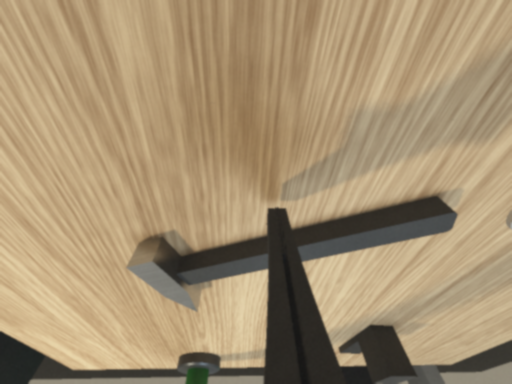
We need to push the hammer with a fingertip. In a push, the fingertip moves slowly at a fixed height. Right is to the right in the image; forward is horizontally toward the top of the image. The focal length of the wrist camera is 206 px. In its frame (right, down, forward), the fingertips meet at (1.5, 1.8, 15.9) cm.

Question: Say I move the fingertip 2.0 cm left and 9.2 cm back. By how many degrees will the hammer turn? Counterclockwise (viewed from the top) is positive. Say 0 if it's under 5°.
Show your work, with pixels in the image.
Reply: The push goes from (275, 215) to (251, 278).
In the image, it goes mostly down.
The center of mass is at (186, 270). Projected to the push's height, it's at (185, 275).
The push's line passes right of the center of mass.
Pushing down, right of the center of mass, turns it clockwise.
Answer: -31

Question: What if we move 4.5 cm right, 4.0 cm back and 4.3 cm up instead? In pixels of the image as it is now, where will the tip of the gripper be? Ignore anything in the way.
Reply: (339, 294)

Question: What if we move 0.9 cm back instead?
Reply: (275, 223)

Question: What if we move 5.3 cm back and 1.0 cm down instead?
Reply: (271, 246)

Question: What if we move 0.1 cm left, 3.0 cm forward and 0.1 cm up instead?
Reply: (277, 185)
